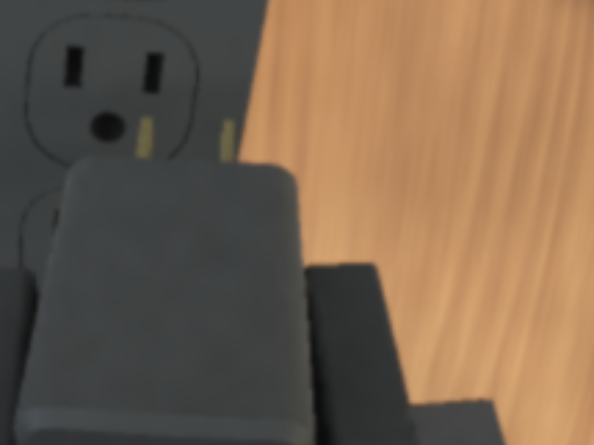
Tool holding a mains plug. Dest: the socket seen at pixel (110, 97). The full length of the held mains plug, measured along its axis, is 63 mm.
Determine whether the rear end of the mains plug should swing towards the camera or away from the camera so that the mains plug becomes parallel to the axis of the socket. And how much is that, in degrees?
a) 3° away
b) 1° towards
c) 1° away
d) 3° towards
d

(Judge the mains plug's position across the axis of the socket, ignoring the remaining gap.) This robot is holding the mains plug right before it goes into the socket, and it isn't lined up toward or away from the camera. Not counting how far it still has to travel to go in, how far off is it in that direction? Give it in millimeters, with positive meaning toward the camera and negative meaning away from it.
-7.6 mm

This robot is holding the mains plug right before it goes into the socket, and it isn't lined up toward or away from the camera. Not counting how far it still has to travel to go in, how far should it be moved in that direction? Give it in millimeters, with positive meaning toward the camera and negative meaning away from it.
+7.6 mm

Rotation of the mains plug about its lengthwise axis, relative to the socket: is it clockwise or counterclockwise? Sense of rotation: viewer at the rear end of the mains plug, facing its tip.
counterclockwise

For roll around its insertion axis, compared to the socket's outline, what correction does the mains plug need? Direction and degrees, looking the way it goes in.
Clockwise 6°

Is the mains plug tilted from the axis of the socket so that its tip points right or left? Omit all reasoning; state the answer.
right

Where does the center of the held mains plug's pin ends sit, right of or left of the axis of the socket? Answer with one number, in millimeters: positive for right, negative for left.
11.7

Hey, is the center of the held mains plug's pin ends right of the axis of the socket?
yes
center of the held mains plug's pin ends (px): (186, 159)
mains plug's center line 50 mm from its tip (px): (168, 414)
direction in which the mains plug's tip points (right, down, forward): [0.08, -0.56, 0.82]
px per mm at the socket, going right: 6.2
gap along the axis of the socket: 7.5 mm
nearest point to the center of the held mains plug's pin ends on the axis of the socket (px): (110, 122)
